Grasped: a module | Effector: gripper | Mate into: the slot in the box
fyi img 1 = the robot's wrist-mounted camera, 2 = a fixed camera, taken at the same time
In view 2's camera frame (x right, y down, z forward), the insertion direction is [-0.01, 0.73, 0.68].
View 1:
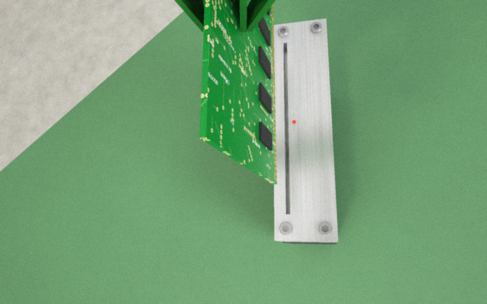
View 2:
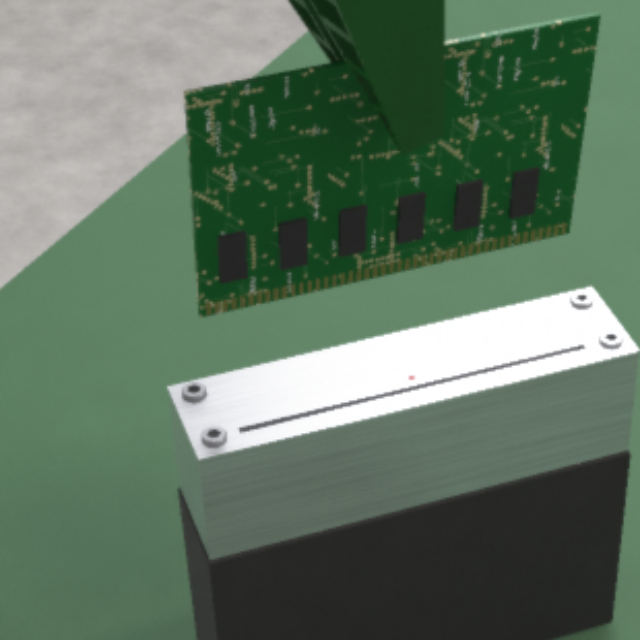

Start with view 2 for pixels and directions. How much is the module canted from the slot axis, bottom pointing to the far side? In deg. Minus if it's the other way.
6
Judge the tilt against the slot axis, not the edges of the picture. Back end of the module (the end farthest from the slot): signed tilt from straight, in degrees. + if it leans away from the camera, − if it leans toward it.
-6°
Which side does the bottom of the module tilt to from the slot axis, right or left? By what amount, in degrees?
3° left
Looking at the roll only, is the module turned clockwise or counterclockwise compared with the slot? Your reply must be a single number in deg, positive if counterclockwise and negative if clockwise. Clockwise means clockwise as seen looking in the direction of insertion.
1
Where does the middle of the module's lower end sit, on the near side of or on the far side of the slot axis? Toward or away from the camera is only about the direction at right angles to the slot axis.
near side
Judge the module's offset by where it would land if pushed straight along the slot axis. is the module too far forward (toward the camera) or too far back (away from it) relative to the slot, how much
too far forward, 3.8 mm
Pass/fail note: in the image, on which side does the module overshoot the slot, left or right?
Left
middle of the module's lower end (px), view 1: (273, 74)
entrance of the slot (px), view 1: (286, 122)
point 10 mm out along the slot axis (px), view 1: (284, 115)
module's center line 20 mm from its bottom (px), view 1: (258, 48)
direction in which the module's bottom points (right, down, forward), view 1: [0.34, 0.25, 0.91]
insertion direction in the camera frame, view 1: [0.22, 0.26, 0.94]
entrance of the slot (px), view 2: (417, 387)
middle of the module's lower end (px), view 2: (389, 272)
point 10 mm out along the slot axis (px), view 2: (416, 356)
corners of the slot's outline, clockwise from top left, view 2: (245, 426), (576, 345), (580, 350), (247, 431)
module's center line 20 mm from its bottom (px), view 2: (392, 206)
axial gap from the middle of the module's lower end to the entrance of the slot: 38.1 mm
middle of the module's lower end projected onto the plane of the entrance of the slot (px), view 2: (391, 397)
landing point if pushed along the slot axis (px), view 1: (283, 109)
